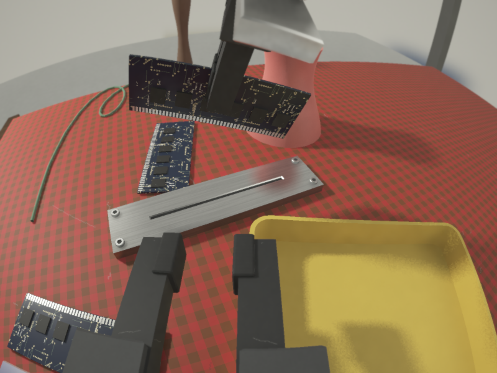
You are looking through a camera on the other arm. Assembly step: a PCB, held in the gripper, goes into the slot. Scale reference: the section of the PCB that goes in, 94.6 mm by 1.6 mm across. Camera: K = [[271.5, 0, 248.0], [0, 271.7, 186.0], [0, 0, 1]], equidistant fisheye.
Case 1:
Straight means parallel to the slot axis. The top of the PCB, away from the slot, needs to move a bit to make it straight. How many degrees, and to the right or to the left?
13° to the left

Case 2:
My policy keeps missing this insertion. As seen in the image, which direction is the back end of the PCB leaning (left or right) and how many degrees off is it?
Right, 13 degrees

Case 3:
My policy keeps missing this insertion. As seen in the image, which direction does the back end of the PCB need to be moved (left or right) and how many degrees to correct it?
Left, 13 degrees

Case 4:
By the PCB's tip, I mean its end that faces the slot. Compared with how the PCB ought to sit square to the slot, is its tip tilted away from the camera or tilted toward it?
Away from the camera

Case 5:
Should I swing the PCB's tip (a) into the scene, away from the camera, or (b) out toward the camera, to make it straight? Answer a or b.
b

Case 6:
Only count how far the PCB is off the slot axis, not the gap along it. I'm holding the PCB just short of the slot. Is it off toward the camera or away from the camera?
It's off away from the camera.

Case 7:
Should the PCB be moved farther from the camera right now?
No

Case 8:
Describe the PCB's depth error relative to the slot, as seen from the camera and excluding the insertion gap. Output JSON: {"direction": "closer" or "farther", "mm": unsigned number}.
{"direction": "farther", "mm": 15}

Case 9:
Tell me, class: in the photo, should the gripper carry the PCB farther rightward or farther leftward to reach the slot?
It should carry it farther rightward.

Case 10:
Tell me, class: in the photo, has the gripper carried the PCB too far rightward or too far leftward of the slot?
It has carried it too far leftward.

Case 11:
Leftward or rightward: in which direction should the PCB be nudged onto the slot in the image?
Rightward

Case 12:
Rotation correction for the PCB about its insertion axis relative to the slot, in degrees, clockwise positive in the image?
-22

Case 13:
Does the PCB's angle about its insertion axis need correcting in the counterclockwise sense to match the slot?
Yes.
